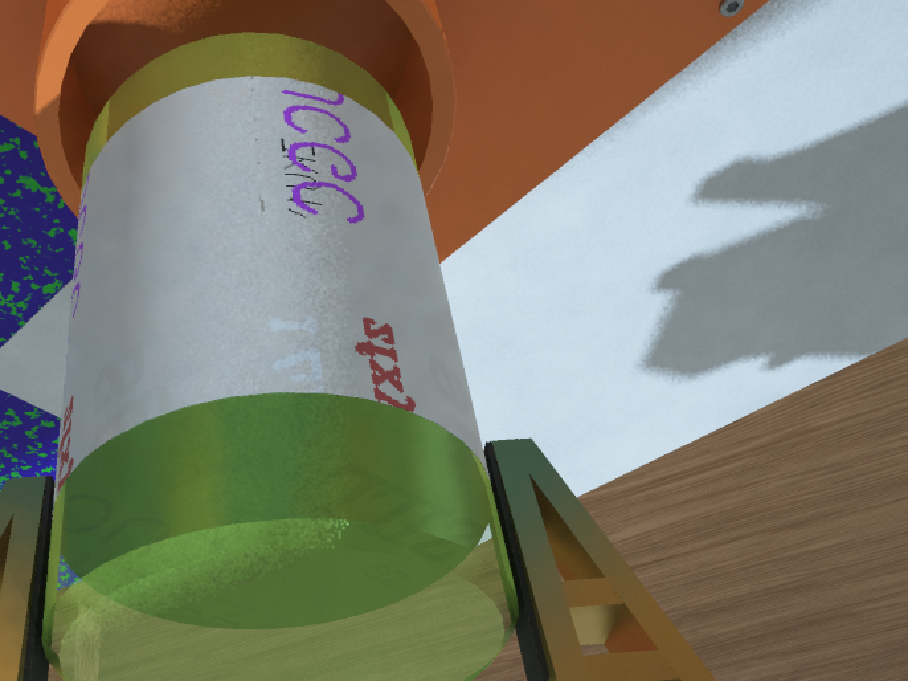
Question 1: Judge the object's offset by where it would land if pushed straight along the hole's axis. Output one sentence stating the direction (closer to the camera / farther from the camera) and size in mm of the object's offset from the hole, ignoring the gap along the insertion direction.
The object is 1.4 mm farther from the camera.
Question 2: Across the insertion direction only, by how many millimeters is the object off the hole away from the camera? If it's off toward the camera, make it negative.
+1.4 mm
